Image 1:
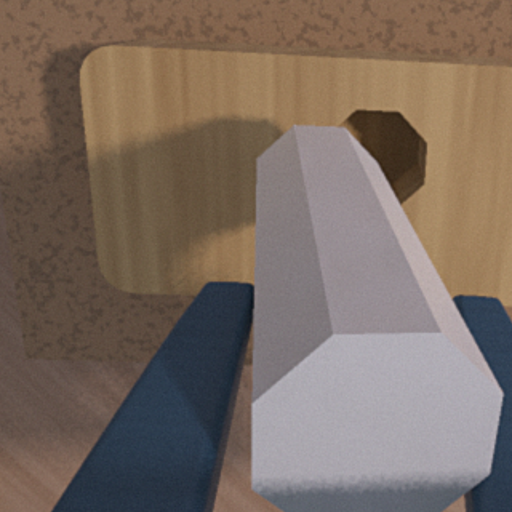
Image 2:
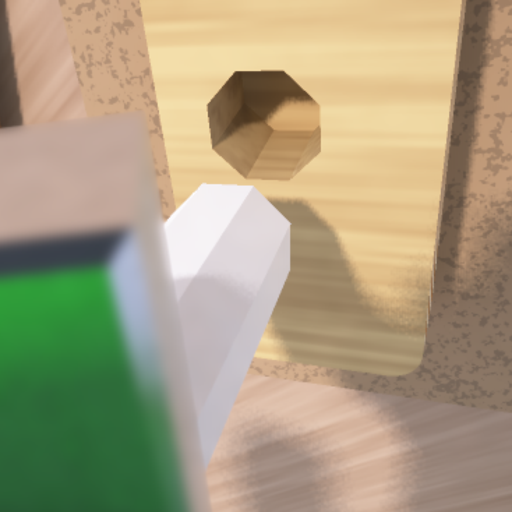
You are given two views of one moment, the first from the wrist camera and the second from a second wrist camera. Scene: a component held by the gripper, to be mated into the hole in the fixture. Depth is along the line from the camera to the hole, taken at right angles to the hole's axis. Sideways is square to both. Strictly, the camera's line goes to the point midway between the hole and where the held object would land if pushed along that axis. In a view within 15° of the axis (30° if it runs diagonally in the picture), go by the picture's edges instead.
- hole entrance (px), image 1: (375, 161)
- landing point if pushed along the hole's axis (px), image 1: (325, 156)
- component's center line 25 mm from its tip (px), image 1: (329, 234)
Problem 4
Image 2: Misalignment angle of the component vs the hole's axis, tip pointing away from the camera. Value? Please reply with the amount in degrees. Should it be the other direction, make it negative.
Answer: 9
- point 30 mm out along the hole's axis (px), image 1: (376, 198)
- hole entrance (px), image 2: (263, 128)
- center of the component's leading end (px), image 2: (230, 242)
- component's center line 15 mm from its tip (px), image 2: (206, 280)
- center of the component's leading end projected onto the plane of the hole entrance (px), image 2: (264, 179)
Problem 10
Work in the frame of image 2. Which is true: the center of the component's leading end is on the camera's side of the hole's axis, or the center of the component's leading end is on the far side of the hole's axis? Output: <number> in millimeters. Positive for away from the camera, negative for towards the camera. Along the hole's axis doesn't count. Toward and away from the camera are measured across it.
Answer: 9.8
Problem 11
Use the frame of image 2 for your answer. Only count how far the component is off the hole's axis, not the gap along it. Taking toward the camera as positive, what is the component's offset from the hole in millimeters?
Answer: -9.8 mm
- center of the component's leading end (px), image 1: (317, 184)
